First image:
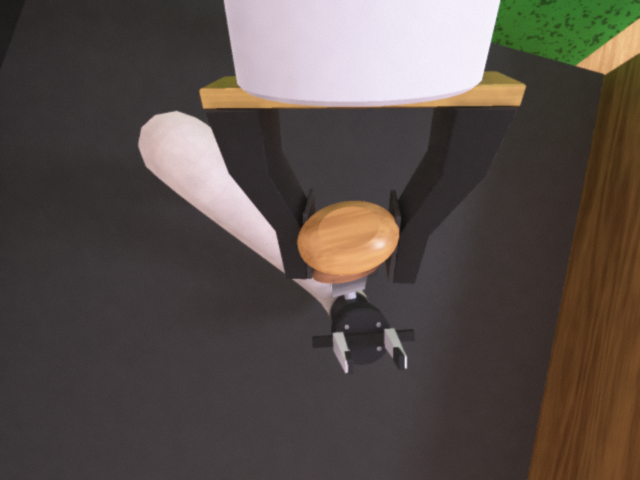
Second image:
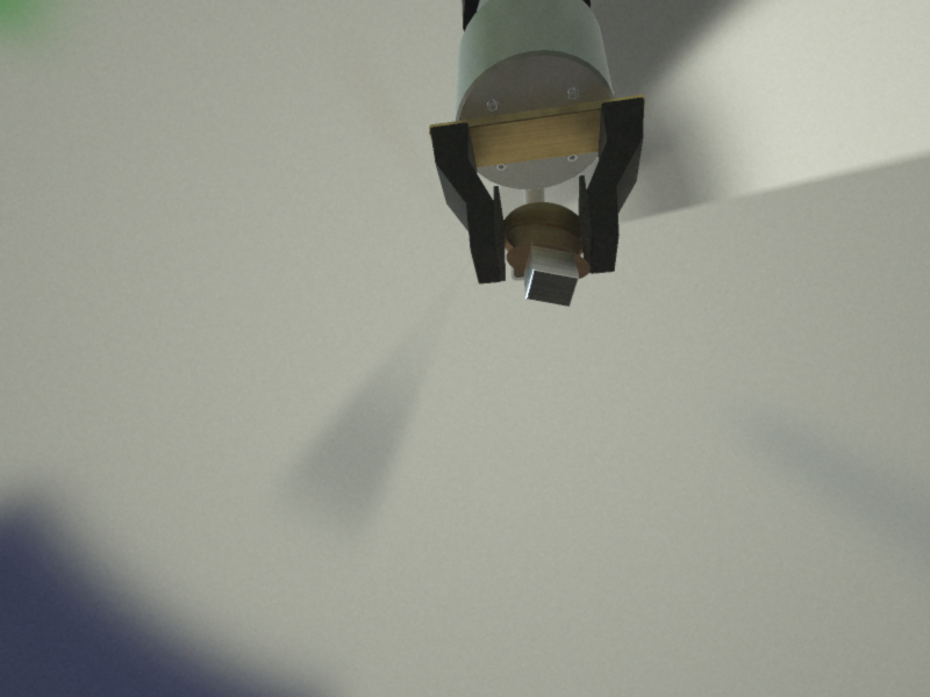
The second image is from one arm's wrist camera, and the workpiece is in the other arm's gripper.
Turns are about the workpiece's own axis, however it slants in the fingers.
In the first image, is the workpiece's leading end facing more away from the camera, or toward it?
Away

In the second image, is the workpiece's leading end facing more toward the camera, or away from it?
Toward

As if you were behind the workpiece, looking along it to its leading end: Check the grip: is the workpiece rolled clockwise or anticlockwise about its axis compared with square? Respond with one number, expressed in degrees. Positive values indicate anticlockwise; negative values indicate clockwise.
18
